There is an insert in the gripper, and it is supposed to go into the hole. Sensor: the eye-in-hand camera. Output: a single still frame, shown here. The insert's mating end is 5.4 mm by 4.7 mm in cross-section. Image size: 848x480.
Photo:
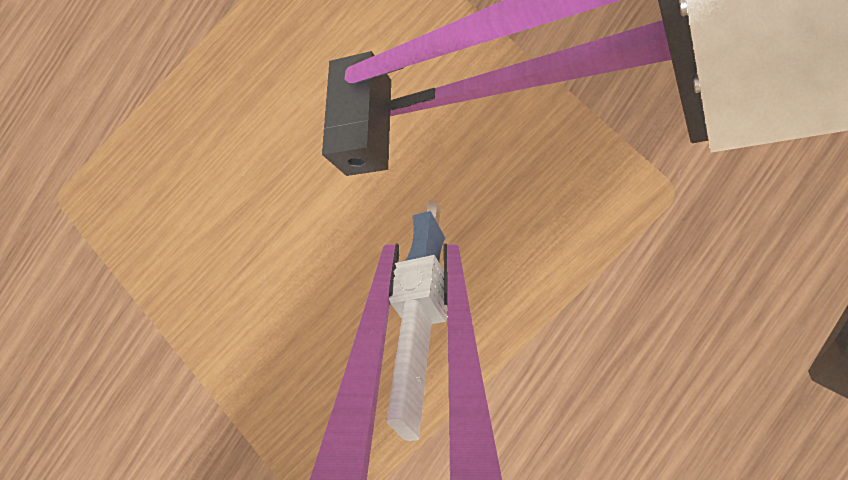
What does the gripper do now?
Tilt the insert's rear end 7 degrees right and 25 degrees to the far side, pivoting on its tip. Twist it 5 degrees clockwise, as seen from its rear end. Shift the insert 25.0 mm left and 19.7 mm to the far side. Then push it straight in.
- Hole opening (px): (356, 162)
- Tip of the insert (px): (432, 206)
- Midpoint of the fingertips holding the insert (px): (421, 249)
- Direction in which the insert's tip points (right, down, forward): [0.10, -0.72, 0.68]
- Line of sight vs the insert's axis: 43 degrees
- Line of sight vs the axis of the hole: 64 degrees
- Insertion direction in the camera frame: [0.01, -0.95, 0.31]
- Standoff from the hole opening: 23.2 mm
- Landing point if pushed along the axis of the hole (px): (432, 137)
